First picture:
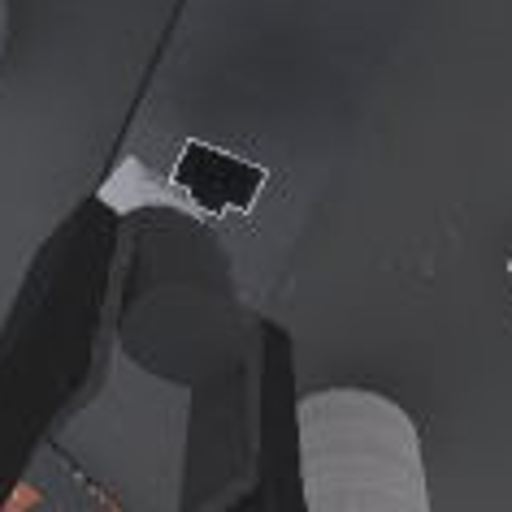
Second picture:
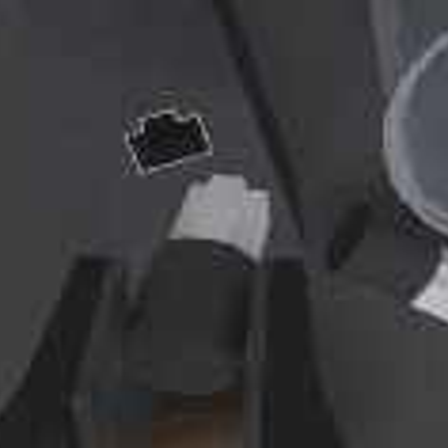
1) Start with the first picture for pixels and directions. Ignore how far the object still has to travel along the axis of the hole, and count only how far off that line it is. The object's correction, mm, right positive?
9.5 mm
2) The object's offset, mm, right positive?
-9.5 mm
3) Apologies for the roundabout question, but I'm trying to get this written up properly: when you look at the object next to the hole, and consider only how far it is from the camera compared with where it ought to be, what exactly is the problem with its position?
It's too close to the camera
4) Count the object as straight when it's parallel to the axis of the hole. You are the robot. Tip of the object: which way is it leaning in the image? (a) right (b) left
b
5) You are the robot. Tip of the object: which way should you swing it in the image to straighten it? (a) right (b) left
a
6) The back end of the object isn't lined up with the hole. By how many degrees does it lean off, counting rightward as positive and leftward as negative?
+13°
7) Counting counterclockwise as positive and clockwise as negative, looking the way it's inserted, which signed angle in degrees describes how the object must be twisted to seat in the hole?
17°
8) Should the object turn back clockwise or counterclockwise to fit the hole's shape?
counterclockwise
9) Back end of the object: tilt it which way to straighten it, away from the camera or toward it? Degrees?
Toward the camera, 3°
